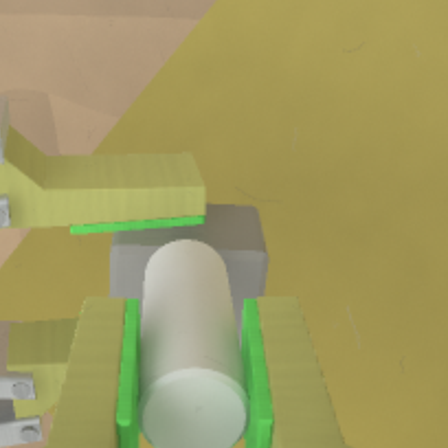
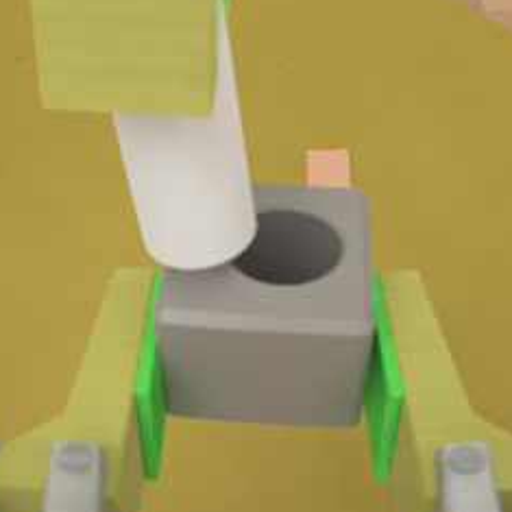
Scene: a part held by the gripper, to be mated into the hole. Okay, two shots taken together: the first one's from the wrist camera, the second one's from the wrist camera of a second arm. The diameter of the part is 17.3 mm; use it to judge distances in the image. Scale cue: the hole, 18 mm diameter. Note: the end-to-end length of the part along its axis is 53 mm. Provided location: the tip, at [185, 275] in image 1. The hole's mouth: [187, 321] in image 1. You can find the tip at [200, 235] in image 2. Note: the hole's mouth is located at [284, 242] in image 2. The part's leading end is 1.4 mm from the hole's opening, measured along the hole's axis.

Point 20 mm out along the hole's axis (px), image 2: [287, 134]
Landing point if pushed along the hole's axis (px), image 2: [201, 242]
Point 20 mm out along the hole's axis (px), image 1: [189, 377]
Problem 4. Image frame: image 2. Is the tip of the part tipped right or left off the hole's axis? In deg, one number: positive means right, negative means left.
+7
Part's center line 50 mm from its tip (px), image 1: [193, 407]
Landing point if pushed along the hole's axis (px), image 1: [185, 272]
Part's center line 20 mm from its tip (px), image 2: [178, 125]
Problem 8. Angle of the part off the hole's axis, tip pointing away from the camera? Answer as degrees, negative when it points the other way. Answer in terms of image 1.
+7
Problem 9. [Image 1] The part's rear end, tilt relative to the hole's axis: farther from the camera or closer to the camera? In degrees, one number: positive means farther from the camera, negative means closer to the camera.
-7
